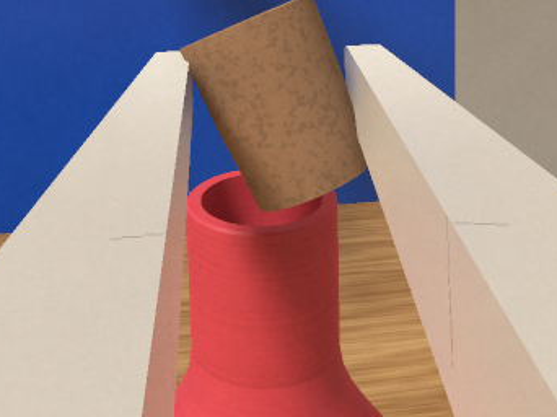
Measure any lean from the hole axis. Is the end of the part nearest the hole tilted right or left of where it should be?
right
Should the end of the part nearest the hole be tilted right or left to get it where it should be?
left
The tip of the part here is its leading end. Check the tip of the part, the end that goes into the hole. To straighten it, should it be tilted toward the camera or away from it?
Away from it
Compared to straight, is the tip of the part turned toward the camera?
Yes
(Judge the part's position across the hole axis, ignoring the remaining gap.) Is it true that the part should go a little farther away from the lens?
Yes
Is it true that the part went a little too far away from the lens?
No
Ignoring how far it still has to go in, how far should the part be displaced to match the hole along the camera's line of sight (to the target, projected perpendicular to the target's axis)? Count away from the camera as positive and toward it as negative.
+20 mm
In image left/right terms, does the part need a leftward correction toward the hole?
Yes
